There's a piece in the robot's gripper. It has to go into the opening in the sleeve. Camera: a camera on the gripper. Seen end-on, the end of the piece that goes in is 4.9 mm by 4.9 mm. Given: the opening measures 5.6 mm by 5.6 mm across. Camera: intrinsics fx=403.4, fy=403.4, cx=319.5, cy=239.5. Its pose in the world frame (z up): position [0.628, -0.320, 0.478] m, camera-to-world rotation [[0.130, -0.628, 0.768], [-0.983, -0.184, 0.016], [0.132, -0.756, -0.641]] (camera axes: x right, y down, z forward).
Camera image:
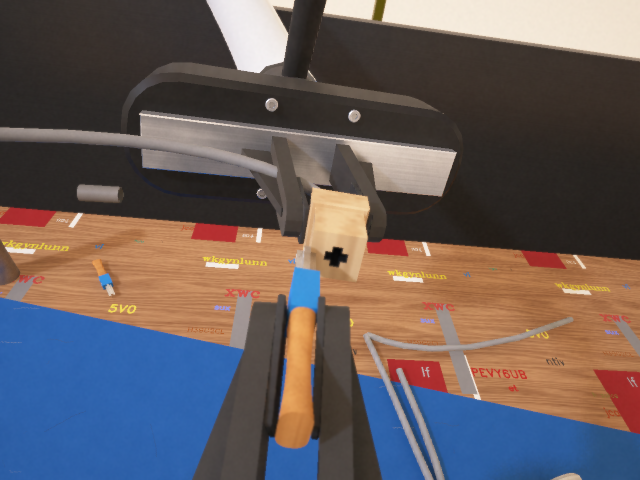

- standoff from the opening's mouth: 0.6 mm
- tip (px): [306, 253]
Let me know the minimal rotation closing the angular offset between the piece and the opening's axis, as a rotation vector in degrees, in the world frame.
[0, 0, -1]
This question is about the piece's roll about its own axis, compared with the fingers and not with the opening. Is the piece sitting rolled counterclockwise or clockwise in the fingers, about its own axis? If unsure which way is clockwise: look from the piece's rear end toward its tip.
clockwise
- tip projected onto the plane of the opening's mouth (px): [306, 252]
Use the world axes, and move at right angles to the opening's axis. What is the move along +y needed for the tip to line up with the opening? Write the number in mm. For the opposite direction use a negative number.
-7.6
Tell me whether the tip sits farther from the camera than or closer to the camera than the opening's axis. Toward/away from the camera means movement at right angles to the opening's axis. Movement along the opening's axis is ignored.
closer
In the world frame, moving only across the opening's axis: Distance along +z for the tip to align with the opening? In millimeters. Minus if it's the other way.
-0.2
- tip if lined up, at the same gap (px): [336, 258]
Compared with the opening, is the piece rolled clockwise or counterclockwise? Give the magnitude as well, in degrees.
2 degrees clockwise
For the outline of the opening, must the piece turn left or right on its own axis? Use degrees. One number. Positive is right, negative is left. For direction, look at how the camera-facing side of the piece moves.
-2
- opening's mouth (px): [336, 257]
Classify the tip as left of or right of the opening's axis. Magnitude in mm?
7.6 mm left
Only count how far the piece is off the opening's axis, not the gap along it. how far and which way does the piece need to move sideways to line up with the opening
7.6 mm right
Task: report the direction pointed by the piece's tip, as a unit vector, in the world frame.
[0.98, 0.10, -0.19]
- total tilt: 1 degree
